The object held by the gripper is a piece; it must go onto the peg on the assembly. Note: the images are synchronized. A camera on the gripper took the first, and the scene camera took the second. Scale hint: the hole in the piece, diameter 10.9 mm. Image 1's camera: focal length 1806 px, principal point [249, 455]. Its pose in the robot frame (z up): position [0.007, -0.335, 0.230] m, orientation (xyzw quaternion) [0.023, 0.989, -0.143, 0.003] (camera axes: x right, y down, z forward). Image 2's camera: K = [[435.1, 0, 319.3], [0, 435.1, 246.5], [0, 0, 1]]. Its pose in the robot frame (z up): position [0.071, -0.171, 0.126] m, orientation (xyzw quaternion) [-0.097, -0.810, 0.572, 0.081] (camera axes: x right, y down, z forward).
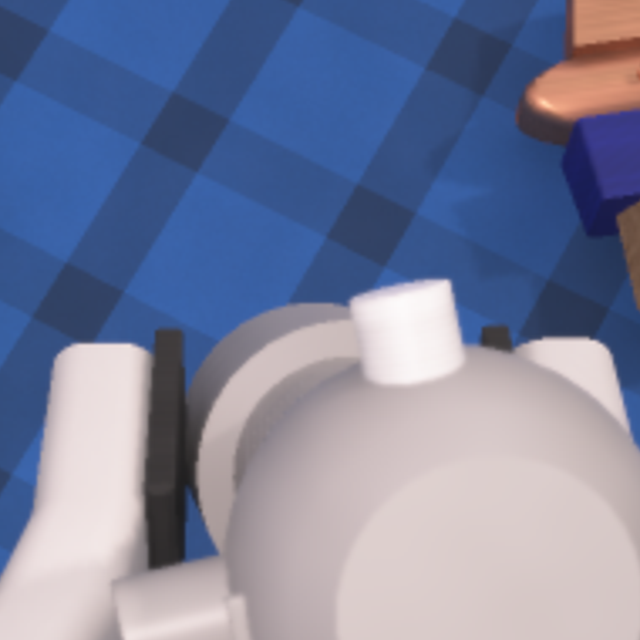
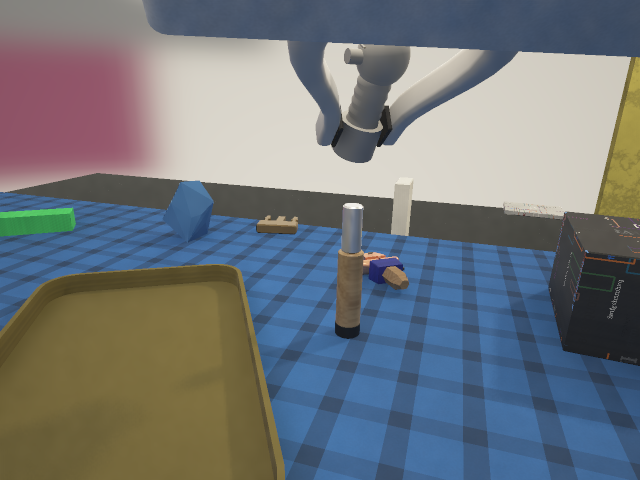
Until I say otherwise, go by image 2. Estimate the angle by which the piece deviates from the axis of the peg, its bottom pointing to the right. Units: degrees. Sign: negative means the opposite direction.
-13.9
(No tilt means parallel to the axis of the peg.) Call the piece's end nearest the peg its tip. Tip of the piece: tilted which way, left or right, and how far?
13.9° to the left
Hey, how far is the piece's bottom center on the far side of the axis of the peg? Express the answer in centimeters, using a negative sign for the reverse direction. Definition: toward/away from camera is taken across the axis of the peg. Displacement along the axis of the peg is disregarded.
-0.06
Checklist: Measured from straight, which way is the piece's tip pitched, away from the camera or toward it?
The tip is pitched 22.5° away from the camera.
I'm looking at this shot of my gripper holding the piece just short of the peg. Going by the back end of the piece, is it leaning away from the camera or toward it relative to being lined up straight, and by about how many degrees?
Toward the camera, 22.5°
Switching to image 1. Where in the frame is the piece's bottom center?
[312, 436]
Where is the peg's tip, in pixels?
[326, 523]
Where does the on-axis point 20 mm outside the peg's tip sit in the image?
[334, 460]
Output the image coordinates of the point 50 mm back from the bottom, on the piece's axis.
[465, 585]
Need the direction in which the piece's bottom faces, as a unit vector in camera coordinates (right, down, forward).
[-0.11, -0.15, 0.98]
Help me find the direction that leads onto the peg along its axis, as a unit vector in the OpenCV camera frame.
[0.01, 0.28, 0.96]
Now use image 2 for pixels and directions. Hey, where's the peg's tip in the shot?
[353, 204]
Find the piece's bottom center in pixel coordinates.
[352, 151]
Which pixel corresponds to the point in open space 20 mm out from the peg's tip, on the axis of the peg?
[355, 165]
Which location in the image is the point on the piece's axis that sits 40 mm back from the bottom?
[378, 70]
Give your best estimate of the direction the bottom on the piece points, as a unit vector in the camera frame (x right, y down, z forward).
[-0.23, 0.71, 0.66]
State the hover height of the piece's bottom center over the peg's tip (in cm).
2.66 cm
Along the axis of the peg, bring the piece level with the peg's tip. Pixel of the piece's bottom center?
[349, 205]
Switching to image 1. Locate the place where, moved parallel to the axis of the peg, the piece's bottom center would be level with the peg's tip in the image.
[306, 523]
